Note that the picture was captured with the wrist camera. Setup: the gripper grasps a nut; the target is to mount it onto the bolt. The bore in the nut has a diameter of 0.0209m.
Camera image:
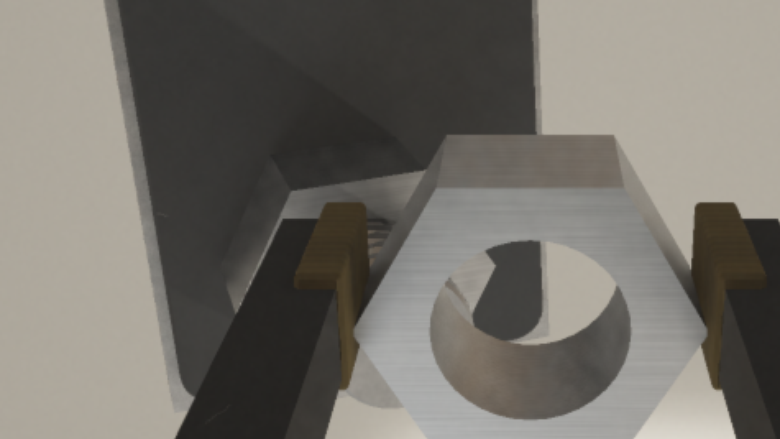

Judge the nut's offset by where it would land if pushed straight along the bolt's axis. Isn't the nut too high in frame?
Yes

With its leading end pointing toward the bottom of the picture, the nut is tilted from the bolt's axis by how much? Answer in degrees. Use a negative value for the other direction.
-1

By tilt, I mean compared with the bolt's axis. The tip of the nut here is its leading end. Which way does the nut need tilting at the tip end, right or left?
Left

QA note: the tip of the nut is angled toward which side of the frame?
Right

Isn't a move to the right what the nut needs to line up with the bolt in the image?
No

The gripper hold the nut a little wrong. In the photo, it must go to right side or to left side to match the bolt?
Left side
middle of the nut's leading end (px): [530, 265]
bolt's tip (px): [403, 343]
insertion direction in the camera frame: [-0.35, -0.34, 0.87]
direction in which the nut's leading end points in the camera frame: [0.00, -0.39, 0.92]
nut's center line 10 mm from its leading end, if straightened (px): [562, 298]
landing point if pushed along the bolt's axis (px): [493, 226]
